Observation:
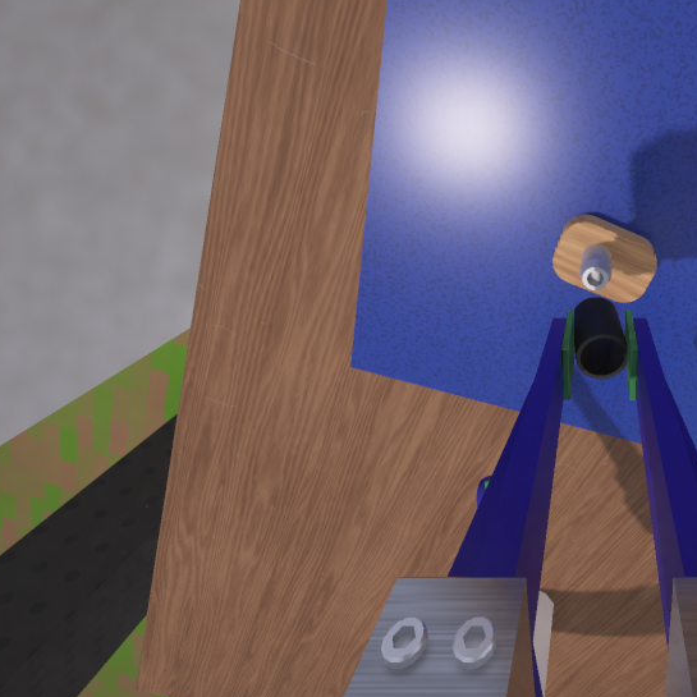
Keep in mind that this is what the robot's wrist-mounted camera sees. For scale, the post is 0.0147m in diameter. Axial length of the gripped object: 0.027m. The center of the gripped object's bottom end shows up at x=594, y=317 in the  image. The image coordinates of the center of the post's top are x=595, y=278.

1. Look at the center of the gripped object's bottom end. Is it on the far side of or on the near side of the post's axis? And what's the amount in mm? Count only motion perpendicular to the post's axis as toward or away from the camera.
far side, 4.2 mm
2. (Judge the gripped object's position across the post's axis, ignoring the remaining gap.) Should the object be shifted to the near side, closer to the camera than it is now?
Yes
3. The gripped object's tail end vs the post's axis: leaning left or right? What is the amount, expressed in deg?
right, 7 degrees
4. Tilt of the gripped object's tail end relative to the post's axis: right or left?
right
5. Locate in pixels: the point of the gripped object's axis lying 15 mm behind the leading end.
x=598, y=337
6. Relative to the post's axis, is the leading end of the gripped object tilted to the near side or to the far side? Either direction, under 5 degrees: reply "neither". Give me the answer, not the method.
neither
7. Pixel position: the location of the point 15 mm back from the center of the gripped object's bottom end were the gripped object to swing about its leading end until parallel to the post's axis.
x=593, y=338
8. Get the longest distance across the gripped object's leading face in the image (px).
46 px
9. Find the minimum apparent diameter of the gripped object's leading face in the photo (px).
40 px
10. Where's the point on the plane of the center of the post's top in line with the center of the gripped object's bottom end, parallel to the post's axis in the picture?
x=596, y=287
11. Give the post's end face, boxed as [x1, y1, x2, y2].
[582, 267, 608, 290]
